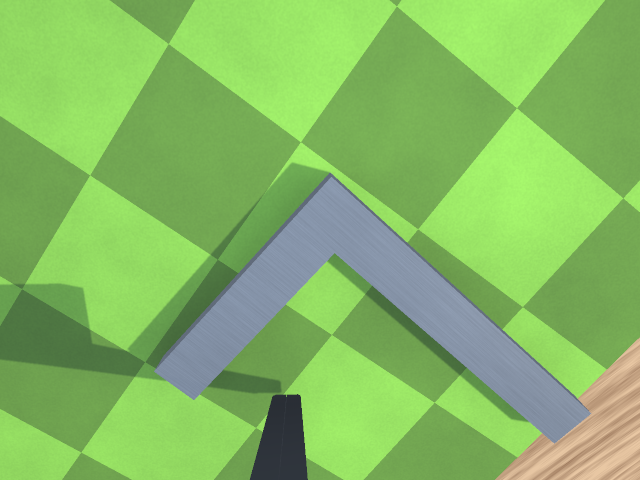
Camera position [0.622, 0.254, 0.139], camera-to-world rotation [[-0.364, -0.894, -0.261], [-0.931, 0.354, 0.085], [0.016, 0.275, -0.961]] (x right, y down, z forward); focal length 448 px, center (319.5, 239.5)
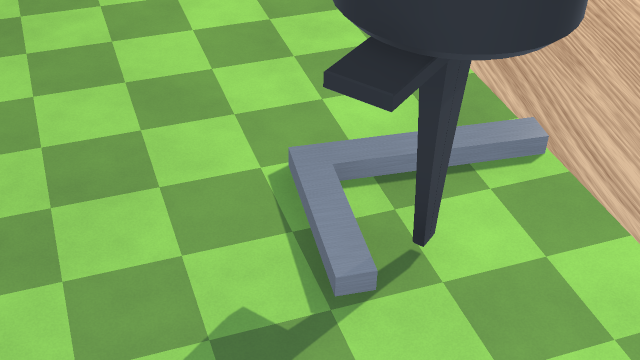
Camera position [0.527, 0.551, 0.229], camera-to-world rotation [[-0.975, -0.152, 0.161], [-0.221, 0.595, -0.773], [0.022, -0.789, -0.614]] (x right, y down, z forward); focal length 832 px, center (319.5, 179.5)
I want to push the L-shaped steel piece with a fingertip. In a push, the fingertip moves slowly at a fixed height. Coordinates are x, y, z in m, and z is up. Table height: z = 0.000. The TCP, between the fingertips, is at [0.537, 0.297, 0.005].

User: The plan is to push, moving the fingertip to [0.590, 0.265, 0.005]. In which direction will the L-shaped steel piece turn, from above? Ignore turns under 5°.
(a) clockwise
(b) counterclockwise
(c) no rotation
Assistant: a
